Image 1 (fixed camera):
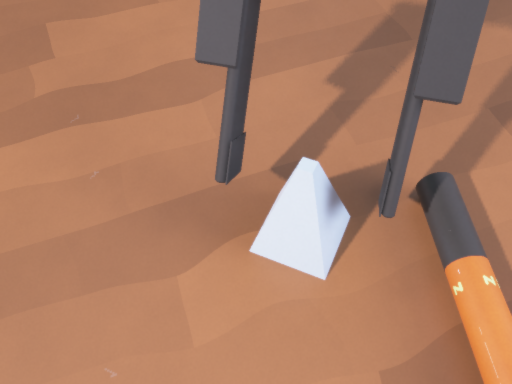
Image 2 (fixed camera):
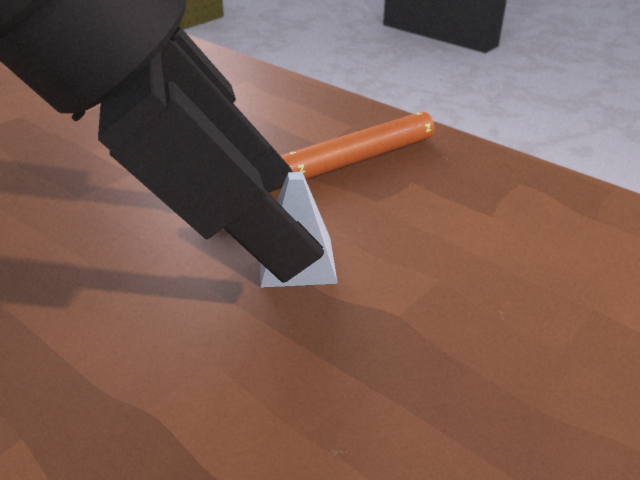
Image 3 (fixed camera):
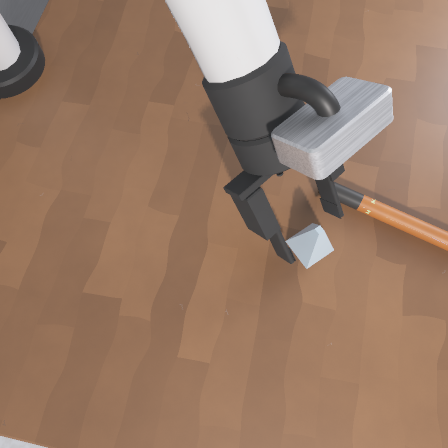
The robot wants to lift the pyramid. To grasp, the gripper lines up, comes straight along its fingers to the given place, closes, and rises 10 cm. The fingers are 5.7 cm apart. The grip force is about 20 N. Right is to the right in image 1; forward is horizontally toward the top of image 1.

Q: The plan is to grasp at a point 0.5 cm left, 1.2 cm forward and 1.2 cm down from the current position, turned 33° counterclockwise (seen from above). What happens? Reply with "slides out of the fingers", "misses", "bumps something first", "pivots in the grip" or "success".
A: slides out of the fingers
